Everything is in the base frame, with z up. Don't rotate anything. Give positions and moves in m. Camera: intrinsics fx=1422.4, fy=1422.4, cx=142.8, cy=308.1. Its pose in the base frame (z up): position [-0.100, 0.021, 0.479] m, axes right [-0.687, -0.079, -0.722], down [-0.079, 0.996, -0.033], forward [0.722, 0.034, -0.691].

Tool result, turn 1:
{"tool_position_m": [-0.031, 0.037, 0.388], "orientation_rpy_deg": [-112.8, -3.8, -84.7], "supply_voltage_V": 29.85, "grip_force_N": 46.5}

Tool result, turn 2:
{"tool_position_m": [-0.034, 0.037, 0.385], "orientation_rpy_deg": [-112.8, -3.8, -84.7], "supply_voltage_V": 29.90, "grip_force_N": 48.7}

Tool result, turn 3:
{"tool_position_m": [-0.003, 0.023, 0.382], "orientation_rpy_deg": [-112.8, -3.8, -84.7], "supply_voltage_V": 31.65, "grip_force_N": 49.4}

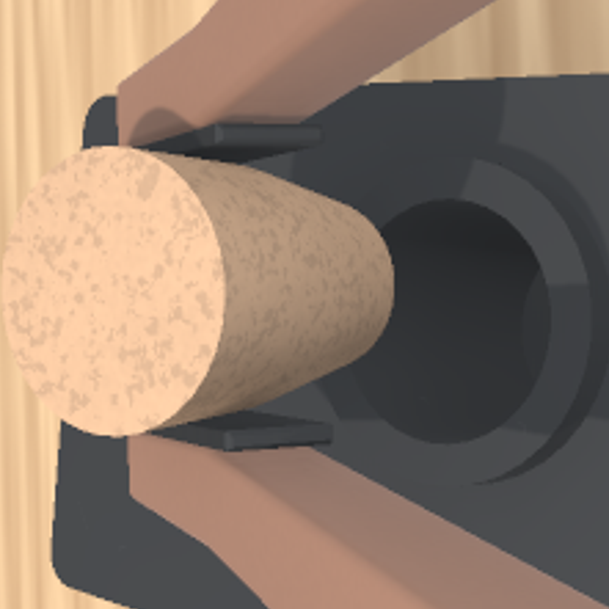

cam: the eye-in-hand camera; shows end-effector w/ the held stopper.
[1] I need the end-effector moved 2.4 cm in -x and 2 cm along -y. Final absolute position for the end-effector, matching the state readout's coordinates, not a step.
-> [-0.027, 0.003, 0.382]
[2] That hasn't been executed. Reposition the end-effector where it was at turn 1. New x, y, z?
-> [-0.031, 0.037, 0.388]
